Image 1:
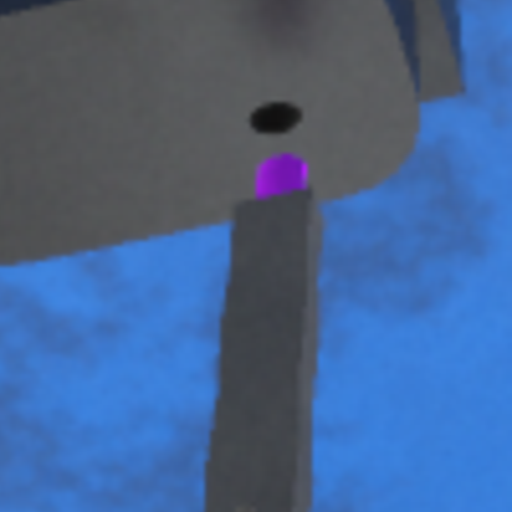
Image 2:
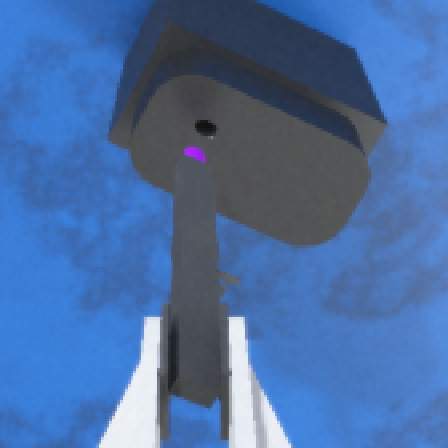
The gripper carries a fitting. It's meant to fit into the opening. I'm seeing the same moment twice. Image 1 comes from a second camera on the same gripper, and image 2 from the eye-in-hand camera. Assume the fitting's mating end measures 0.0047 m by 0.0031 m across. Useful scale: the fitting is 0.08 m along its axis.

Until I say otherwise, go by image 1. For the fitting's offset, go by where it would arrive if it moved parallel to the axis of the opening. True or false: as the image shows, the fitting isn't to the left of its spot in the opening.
True

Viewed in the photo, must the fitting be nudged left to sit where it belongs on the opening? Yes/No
Yes

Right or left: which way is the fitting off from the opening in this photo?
It's off to the right.

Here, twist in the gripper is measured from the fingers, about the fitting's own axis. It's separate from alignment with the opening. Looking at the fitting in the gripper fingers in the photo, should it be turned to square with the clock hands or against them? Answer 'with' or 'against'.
against

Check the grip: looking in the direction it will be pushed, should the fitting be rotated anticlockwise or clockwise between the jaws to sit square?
It should be rotated anticlockwise between the jaws.

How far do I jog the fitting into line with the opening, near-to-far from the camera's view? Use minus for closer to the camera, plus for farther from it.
+2.5 mm
